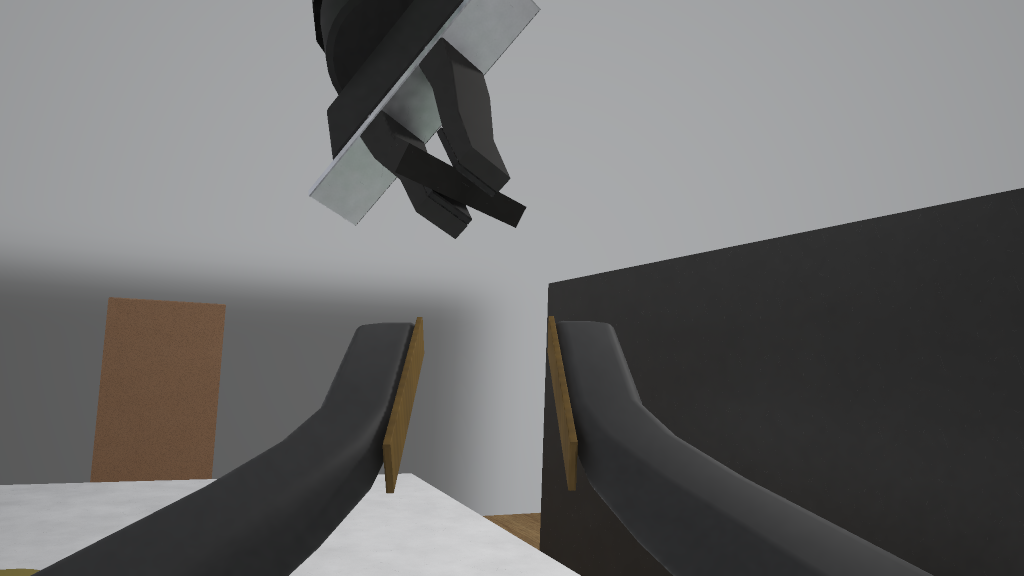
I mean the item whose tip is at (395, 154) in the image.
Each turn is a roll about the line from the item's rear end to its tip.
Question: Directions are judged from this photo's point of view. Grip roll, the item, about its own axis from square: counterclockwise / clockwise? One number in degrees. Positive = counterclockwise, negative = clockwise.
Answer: 18
